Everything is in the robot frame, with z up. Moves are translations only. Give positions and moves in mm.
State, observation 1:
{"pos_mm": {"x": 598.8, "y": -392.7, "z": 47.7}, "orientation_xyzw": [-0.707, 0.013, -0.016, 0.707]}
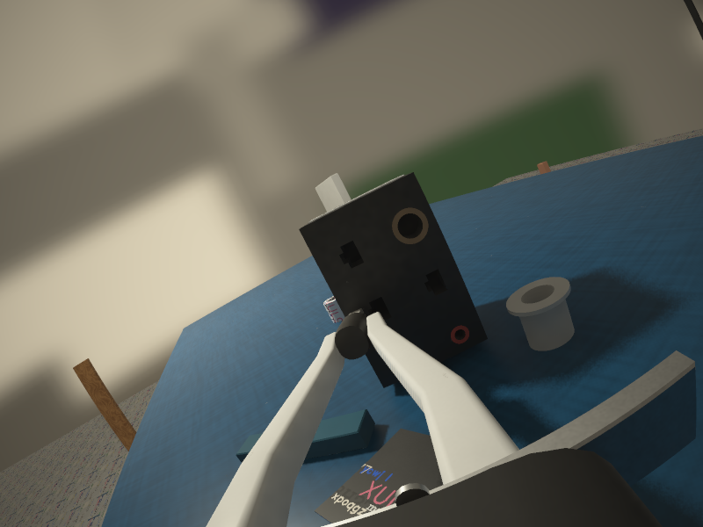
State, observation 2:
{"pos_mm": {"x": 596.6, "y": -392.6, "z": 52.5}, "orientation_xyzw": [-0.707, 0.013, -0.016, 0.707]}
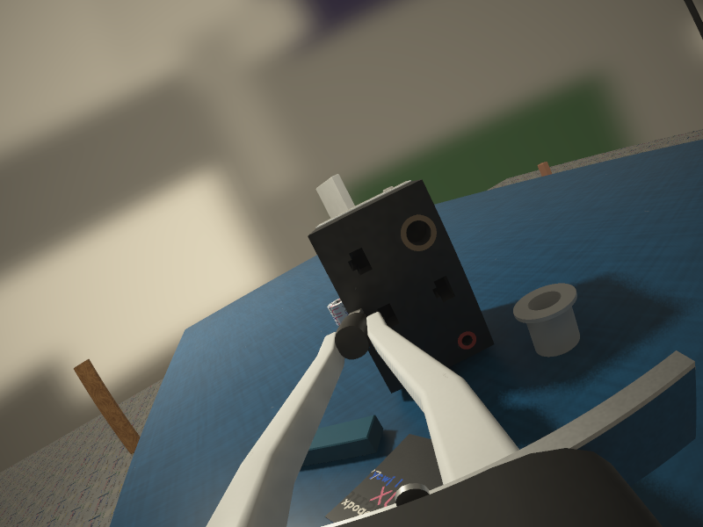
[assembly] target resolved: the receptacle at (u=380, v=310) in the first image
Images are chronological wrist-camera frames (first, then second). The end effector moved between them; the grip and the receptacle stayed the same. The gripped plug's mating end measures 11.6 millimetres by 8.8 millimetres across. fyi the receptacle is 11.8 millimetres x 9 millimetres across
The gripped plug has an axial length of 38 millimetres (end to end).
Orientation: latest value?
[-0.707, 0.013, -0.016, 0.707]
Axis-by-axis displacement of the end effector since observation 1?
{"x": -2.2, "y": 0.1, "z": 4.8}
